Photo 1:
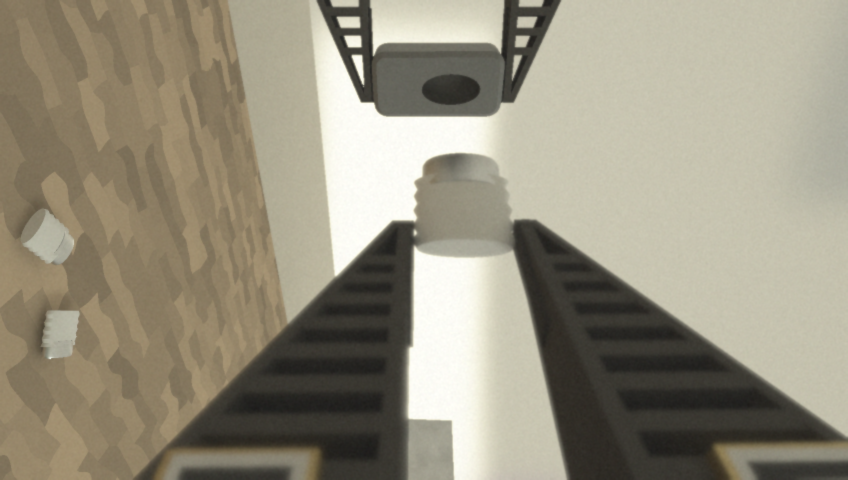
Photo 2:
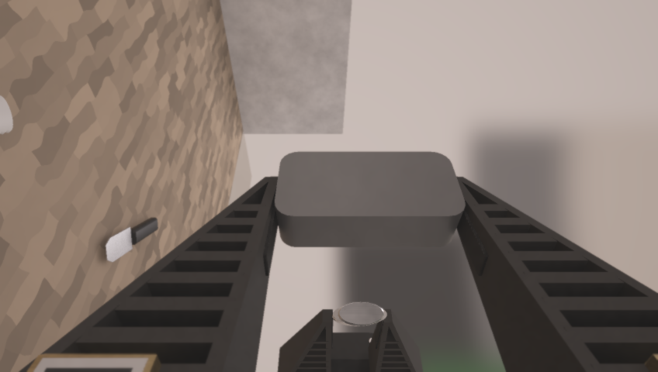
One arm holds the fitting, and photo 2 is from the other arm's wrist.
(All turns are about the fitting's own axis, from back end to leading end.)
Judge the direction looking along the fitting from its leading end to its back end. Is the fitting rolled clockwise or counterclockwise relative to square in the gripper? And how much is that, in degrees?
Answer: 0°
